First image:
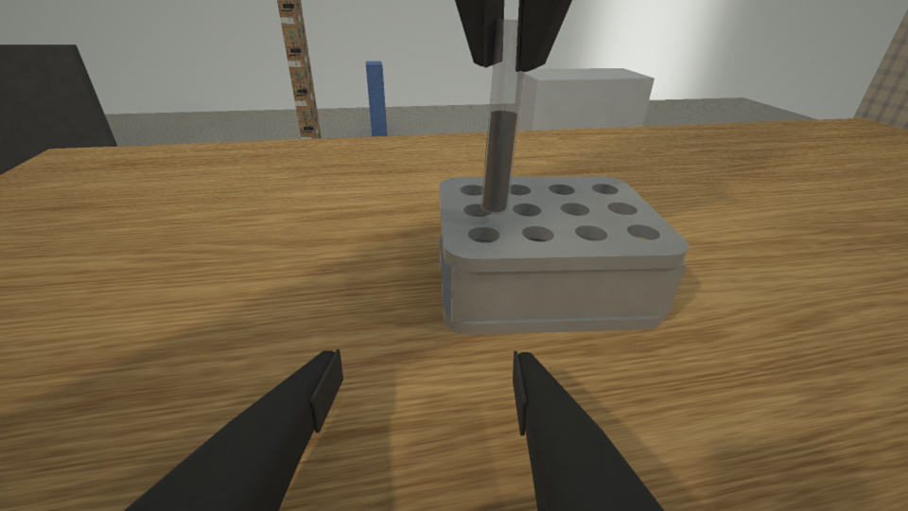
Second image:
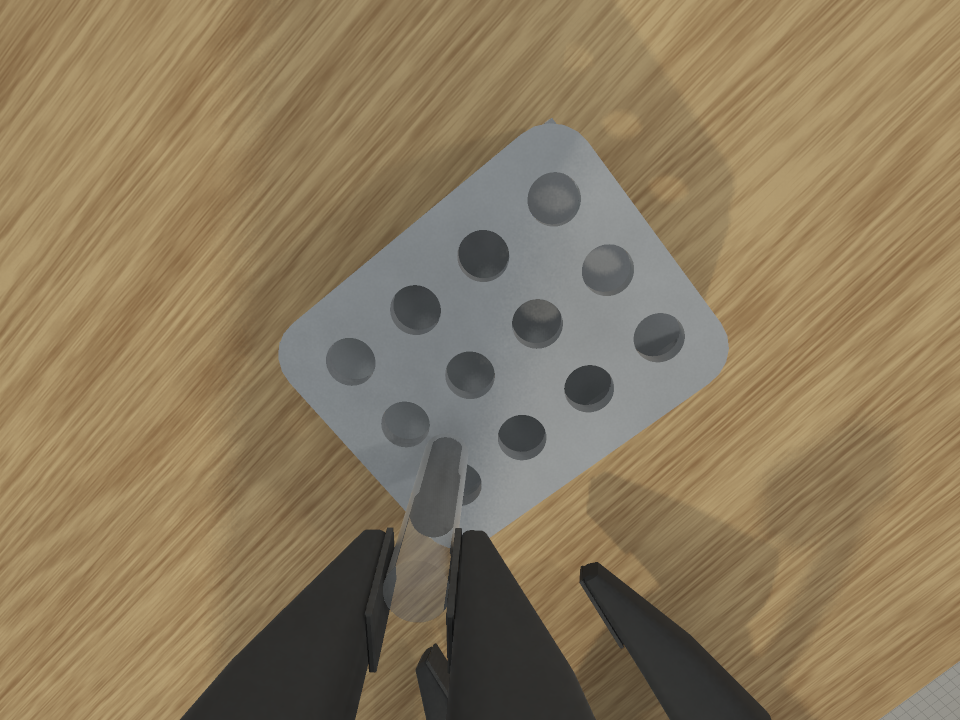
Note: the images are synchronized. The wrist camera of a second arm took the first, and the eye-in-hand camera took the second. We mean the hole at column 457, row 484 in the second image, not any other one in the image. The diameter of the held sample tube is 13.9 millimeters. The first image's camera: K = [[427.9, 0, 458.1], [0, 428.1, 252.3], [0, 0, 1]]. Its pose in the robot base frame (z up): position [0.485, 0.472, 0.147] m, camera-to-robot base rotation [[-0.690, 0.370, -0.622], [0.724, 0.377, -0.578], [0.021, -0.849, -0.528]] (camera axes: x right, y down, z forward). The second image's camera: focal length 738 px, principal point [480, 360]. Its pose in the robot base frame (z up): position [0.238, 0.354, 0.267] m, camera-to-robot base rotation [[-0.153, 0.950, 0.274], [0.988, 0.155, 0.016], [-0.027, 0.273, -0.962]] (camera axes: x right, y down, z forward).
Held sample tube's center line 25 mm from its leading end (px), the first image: [499, 160]
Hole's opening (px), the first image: [483, 234]
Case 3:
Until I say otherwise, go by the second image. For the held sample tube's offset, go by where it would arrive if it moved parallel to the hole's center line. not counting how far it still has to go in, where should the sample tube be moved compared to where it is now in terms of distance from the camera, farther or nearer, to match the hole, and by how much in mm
farther, 13.5 mm
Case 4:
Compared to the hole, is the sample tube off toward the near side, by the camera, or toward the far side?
Toward the near side, 13.5 mm.
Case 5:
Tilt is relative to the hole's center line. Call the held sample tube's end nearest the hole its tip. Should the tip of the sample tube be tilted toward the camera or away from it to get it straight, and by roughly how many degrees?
Toward the camera, 4°
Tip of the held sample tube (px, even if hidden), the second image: [446, 453]
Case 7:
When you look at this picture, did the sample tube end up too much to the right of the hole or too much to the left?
left
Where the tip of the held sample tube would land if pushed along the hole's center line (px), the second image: [447, 444]
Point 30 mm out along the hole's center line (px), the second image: [452, 529]
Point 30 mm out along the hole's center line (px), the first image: [487, 176]
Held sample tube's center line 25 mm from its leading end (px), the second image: [440, 483]
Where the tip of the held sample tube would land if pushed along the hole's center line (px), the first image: [493, 222]
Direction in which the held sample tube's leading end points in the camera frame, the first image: [-0.06, 0.87, 0.48]
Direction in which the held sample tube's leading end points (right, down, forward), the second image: [0.03, -0.21, 0.98]
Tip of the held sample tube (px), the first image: [494, 209]
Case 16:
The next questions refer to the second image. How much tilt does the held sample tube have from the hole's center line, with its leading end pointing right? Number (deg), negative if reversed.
1
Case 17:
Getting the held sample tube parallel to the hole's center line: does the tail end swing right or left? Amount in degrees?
Right, 1°
